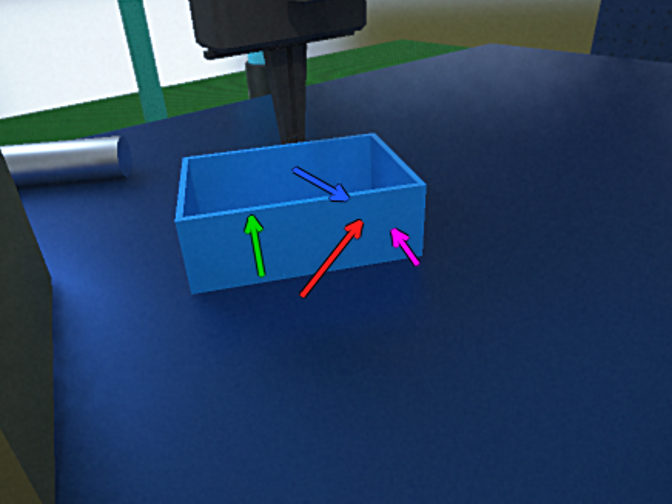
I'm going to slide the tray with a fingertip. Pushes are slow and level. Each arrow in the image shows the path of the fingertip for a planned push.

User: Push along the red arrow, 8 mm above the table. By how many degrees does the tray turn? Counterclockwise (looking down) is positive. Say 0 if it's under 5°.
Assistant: 31
